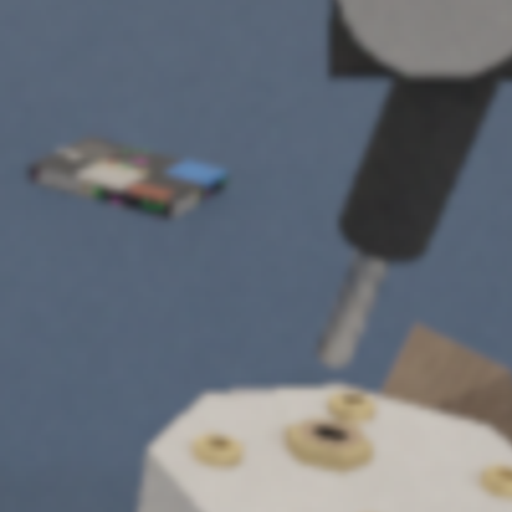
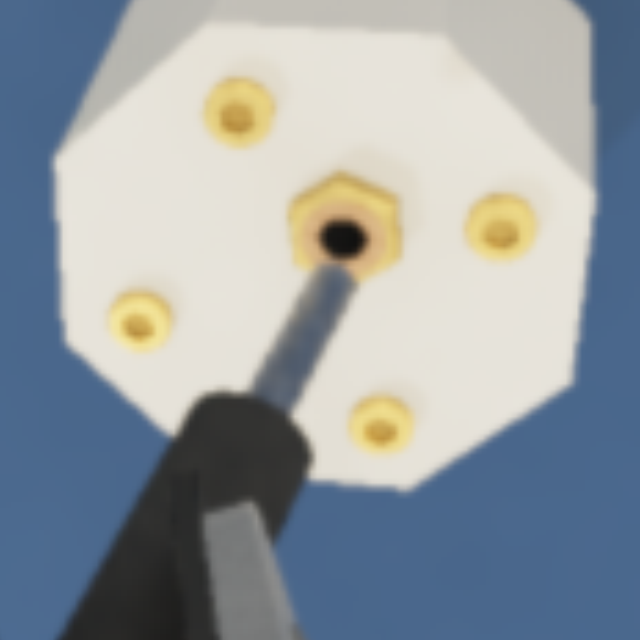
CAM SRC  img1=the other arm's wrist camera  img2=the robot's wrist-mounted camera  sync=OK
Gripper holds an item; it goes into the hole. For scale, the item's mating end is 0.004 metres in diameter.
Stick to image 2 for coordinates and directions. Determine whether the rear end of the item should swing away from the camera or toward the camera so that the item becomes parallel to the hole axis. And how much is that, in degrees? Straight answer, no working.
Toward, 15.0°
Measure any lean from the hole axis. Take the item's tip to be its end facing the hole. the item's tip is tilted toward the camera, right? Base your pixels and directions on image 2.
yes
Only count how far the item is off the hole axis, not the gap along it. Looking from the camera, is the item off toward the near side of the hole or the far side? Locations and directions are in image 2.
Near side
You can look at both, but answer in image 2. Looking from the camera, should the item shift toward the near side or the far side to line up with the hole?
Far side
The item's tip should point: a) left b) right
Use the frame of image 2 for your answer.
a
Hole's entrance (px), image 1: (330, 434)
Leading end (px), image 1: (330, 358)
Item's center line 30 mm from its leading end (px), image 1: (421, 140)
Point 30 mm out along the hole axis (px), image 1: (381, 179)
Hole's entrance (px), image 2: (343, 239)
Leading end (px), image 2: (336, 276)
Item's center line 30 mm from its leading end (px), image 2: (184, 563)
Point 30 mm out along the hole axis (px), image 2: (302, 453)
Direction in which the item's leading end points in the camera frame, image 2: [0.42, -0.69, 0.59]
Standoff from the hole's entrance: 9 mm
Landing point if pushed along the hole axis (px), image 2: (347, 220)
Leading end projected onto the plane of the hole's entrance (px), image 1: (316, 429)
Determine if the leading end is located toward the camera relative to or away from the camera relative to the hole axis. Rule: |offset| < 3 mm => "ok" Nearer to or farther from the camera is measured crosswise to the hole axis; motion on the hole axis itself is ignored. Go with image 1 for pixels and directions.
ok
